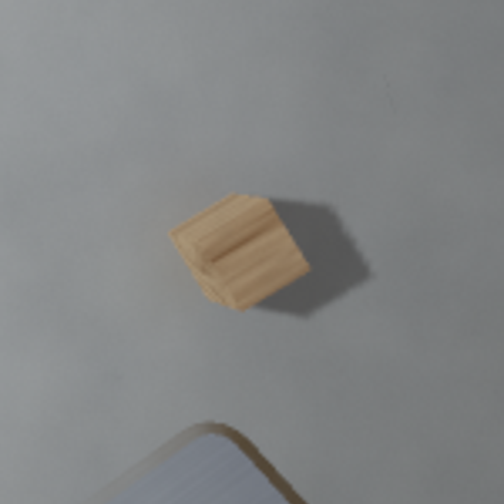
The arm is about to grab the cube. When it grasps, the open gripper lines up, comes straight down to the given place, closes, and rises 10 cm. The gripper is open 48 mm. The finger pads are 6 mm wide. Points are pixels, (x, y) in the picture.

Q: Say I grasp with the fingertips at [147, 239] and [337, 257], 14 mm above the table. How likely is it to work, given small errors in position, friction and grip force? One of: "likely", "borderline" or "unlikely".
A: likely
